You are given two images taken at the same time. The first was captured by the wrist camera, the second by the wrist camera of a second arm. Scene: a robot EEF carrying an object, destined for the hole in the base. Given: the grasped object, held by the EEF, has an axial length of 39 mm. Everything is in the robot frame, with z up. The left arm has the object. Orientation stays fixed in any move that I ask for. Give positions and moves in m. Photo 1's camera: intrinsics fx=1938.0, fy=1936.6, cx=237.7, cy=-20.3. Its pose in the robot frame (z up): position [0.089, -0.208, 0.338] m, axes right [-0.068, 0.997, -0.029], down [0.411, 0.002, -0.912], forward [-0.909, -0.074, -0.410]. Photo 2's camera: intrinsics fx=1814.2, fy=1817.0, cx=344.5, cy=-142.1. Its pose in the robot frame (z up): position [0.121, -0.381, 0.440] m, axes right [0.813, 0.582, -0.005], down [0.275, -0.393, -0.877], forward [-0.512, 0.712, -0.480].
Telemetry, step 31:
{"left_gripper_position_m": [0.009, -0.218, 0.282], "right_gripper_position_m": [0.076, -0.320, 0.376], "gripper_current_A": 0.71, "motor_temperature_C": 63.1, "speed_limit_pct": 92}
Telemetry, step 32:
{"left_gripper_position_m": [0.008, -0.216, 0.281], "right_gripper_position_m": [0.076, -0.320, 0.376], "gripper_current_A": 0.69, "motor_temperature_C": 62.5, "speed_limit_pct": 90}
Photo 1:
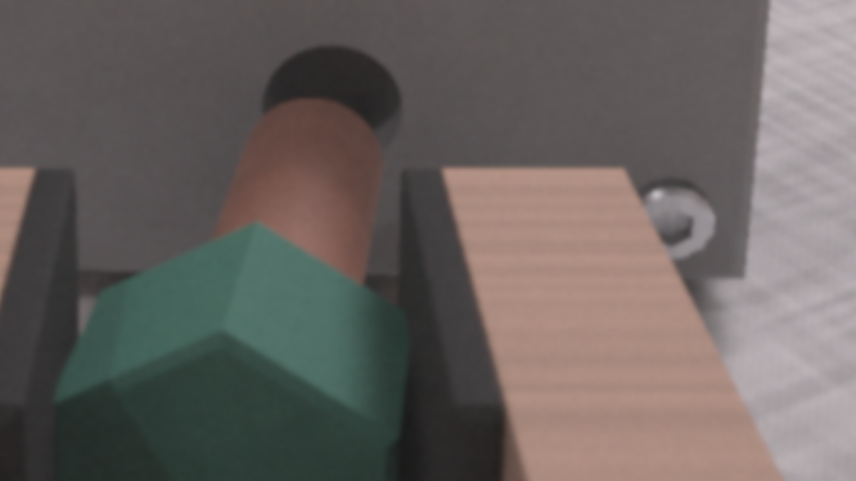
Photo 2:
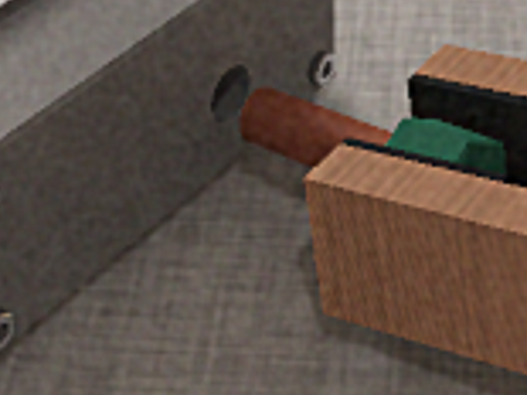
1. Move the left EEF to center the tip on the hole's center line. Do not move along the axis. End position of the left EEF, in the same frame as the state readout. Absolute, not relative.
[0.008, -0.215, 0.282]
